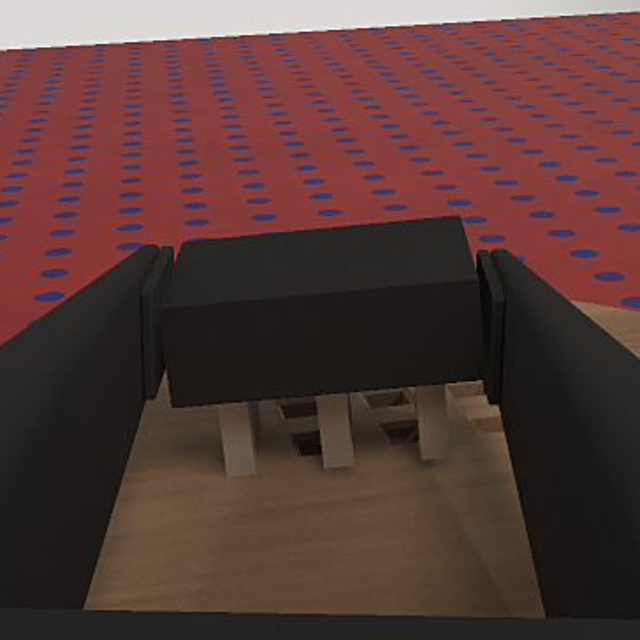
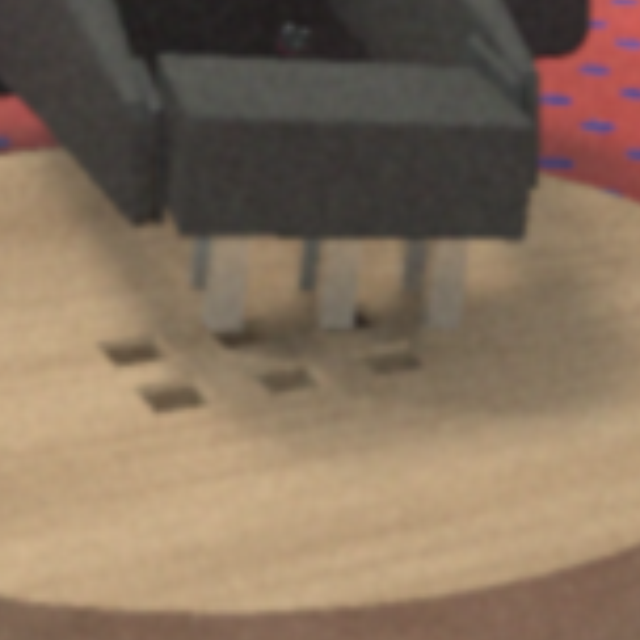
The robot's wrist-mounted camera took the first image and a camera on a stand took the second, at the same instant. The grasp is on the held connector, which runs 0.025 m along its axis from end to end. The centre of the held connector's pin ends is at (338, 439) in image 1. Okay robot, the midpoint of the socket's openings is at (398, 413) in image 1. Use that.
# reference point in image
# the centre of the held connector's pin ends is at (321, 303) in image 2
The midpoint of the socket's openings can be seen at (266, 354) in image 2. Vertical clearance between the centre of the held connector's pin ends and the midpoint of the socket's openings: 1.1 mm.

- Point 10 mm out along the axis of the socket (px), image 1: (396, 343)
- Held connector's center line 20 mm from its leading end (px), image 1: (322, 292)
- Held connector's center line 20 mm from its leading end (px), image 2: (339, 130)
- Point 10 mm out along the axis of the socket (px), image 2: (269, 264)
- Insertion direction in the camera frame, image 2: [-0.07, 0.97, 0.22]
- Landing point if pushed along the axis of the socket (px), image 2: (321, 312)
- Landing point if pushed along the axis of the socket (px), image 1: (339, 447)

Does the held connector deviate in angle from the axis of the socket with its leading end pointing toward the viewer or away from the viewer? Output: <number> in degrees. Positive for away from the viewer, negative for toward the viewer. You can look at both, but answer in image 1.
+1

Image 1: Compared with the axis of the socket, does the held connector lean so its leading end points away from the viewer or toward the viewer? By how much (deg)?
Away, 1°

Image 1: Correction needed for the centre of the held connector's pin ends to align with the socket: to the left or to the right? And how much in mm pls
Right, 7.9 mm

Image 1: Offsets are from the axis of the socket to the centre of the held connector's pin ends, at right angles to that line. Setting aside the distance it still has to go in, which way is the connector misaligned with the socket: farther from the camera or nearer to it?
Nearer

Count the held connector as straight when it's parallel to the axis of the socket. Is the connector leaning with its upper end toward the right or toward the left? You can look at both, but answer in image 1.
Its upper end is leaning toward the left.

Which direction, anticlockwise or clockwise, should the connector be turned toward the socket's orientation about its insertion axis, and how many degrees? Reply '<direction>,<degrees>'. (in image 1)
anticlockwise,12

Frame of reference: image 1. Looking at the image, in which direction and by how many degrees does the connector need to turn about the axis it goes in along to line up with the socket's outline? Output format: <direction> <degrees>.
counterclockwise 12

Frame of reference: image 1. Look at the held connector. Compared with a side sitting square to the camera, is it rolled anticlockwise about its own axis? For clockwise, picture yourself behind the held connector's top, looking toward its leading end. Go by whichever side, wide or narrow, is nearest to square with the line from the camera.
No

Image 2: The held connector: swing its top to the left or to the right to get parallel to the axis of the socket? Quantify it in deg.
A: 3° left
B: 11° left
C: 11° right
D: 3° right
A

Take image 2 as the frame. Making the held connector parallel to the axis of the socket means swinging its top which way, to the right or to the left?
Left
